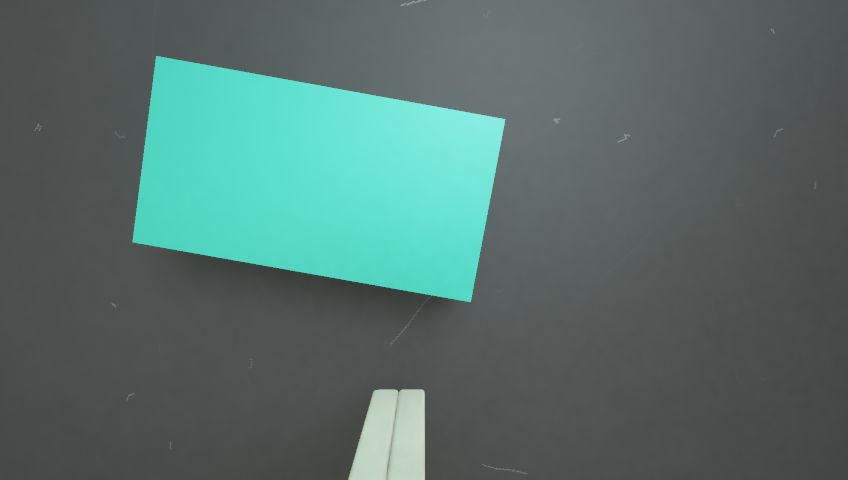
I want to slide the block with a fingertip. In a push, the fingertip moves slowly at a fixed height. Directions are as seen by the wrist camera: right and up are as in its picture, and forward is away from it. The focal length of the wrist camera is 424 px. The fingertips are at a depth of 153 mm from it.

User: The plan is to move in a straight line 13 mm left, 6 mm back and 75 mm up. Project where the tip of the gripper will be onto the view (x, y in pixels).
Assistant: (362, 207)

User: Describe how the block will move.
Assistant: It slides, and turns counterclockwise by about 20° (seen from above).

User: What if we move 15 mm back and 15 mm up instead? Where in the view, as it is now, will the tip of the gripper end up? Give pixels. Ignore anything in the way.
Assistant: (396, 389)

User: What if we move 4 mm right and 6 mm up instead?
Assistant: (410, 399)
